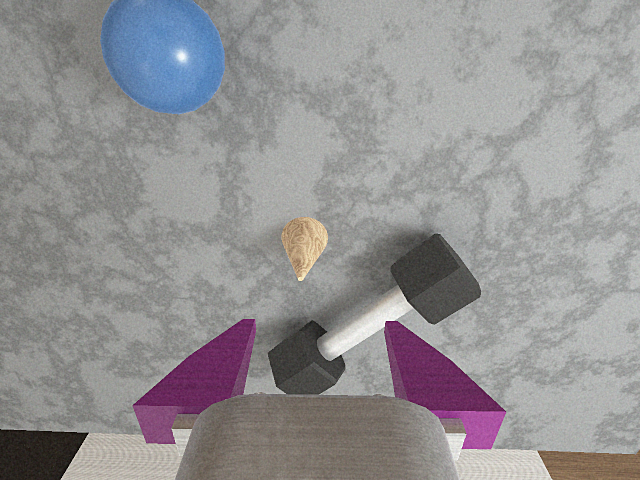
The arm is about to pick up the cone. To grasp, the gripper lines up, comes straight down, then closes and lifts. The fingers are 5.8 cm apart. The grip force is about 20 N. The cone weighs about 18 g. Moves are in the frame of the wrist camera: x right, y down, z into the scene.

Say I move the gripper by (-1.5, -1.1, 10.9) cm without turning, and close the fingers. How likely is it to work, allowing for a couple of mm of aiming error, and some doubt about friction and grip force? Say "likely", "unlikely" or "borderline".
borderline

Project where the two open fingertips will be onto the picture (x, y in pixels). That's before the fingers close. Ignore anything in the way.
(262, 275) and (339, 276)

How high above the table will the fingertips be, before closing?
5.4 cm
